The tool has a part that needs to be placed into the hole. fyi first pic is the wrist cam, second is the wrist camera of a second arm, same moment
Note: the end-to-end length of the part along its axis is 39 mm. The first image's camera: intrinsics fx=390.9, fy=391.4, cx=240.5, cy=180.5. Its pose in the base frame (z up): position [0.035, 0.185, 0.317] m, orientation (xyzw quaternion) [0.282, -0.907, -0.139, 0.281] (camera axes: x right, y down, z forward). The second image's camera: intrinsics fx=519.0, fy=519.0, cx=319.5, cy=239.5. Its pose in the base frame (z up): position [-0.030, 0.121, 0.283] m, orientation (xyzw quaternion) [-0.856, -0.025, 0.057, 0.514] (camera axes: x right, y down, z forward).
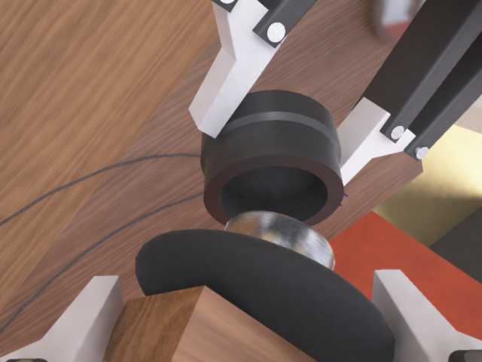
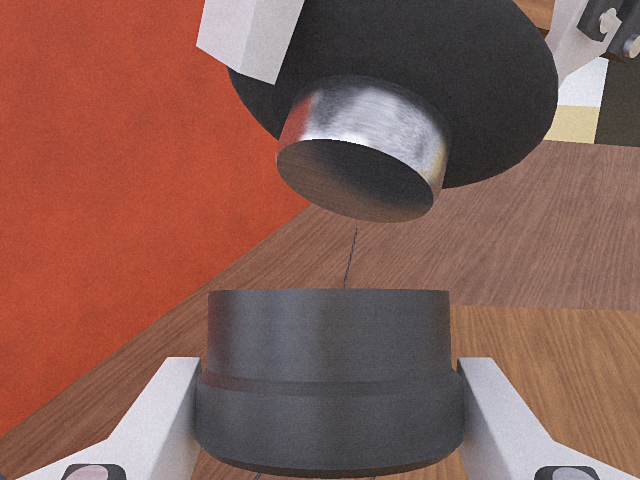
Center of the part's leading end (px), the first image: (279, 243)
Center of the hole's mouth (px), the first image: (273, 200)
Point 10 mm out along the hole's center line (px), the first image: (275, 230)
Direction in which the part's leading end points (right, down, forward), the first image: [0.35, -0.74, 0.57]
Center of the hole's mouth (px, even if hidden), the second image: (328, 292)
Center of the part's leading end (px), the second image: (353, 185)
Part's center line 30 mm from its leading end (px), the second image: (395, 45)
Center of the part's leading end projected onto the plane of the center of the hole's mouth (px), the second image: (353, 291)
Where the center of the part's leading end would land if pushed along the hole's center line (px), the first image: (274, 187)
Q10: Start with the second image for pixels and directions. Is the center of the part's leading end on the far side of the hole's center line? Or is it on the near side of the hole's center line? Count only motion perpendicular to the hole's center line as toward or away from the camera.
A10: Near side
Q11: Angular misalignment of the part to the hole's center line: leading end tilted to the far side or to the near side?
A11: Near side
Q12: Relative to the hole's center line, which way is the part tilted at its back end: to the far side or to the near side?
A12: Far side
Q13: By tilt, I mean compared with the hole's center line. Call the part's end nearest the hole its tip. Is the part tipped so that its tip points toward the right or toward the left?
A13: Its tip points toward the left.
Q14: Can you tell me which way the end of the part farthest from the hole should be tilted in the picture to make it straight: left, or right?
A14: Left
